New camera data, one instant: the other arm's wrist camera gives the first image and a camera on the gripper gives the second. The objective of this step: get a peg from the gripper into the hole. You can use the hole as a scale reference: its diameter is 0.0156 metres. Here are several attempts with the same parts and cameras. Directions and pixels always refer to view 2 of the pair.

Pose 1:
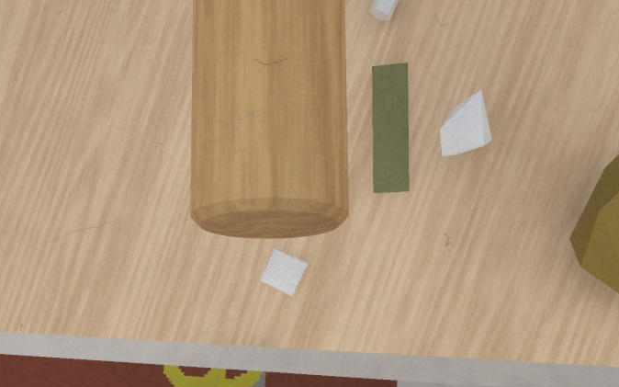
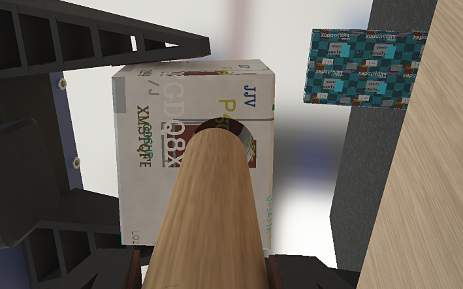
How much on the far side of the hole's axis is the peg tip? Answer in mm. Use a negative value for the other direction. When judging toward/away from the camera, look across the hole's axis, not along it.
-2.4

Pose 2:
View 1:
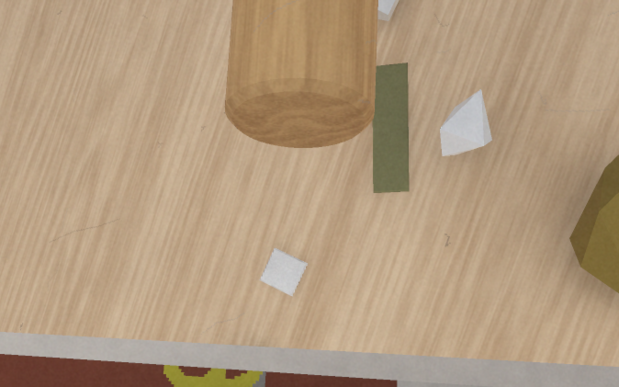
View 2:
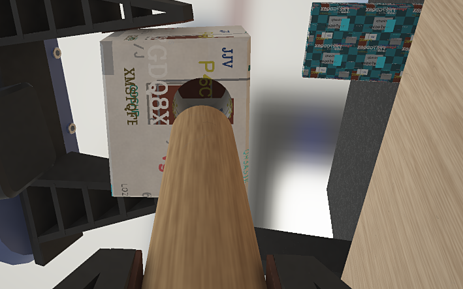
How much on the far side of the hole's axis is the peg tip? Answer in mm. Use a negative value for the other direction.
-0.5
